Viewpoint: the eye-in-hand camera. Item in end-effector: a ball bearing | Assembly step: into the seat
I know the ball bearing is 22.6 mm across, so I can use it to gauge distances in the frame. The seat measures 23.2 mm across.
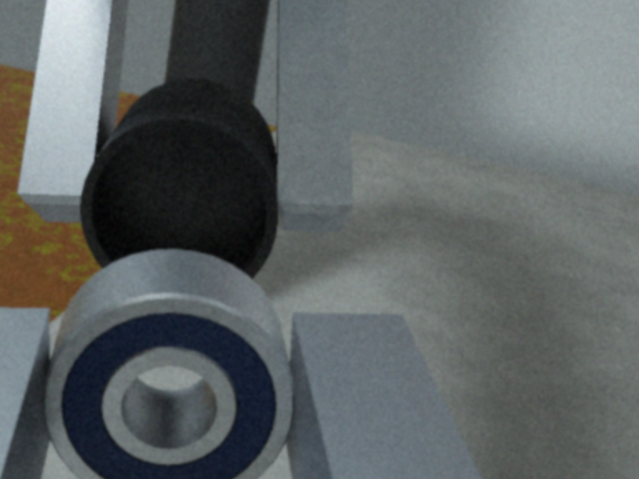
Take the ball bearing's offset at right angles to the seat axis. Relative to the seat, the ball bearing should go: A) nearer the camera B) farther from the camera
A
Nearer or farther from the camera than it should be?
farther
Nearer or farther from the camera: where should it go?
nearer
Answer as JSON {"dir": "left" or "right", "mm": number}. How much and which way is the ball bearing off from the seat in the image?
{"dir": "right", "mm": 2.8}
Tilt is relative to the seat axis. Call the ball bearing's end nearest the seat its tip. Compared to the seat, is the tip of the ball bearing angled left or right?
Left.
